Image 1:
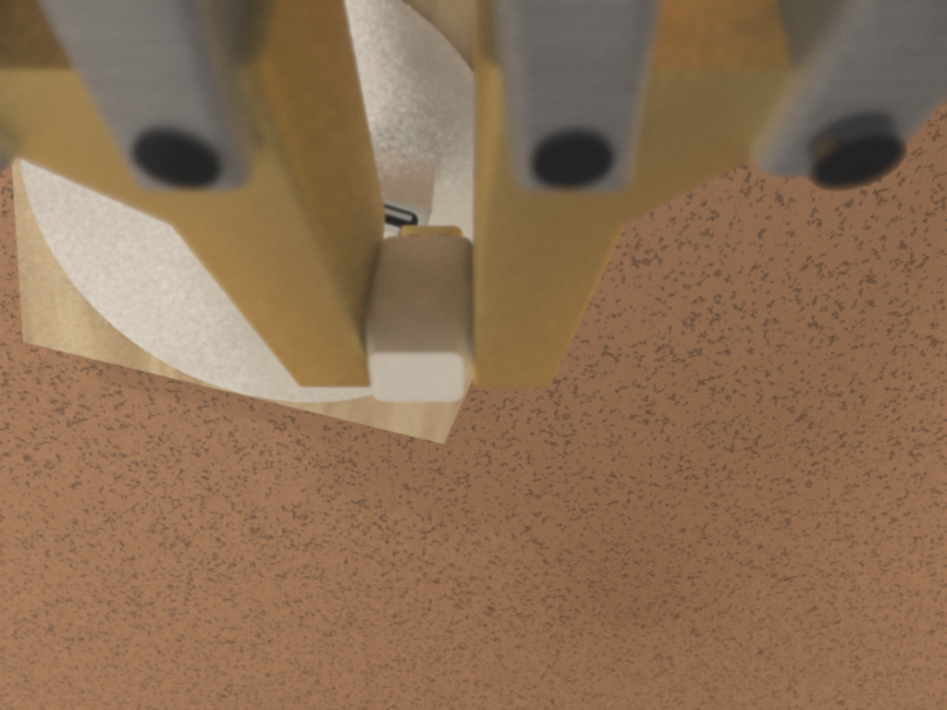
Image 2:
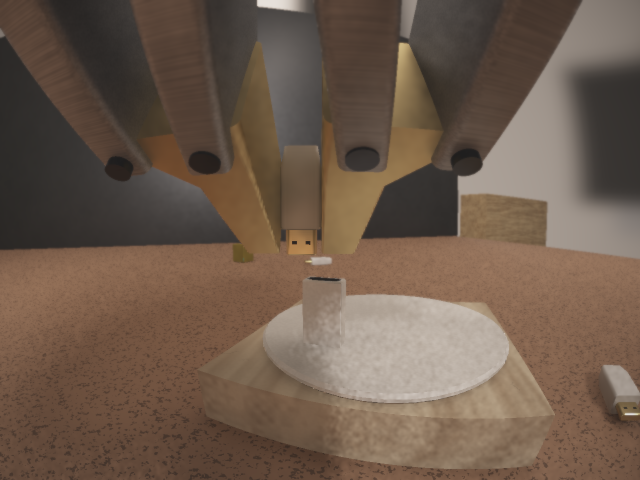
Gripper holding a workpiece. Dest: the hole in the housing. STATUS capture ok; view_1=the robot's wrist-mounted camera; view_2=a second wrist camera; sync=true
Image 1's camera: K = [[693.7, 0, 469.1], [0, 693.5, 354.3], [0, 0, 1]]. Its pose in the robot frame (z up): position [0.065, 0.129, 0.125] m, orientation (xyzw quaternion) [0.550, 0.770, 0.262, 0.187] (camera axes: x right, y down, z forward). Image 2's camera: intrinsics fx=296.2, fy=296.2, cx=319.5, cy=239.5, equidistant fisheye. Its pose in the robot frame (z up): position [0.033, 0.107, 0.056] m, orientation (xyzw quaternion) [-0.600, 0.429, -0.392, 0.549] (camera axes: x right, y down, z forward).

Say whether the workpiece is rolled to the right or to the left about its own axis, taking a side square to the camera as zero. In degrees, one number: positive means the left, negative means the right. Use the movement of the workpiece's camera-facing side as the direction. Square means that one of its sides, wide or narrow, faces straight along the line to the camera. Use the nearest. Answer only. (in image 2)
+4
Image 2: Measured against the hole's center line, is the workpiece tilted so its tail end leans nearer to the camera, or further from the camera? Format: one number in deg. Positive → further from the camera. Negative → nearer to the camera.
0
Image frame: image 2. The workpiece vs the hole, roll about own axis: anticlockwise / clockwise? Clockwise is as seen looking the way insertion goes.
anticlockwise
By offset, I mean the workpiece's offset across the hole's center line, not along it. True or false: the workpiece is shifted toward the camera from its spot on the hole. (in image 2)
True
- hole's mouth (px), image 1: (387, 214)
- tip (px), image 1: (430, 233)
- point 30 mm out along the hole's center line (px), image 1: (360, 345)
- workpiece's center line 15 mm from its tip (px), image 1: (424, 297)
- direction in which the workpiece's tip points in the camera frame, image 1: [0.00, -0.61, 0.79]
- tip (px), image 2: (301, 254)
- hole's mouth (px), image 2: (324, 279)
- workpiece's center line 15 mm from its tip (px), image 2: (301, 199)
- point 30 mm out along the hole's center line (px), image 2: (324, 170)
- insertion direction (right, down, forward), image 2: [0.00, 1.00, 0.09]
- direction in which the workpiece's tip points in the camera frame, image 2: [0.00, 1.00, 0.09]
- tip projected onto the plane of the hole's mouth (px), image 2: (301, 279)
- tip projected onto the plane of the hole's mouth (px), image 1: (432, 209)
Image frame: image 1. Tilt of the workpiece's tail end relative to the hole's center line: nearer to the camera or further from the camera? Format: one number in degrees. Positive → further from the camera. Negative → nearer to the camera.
0
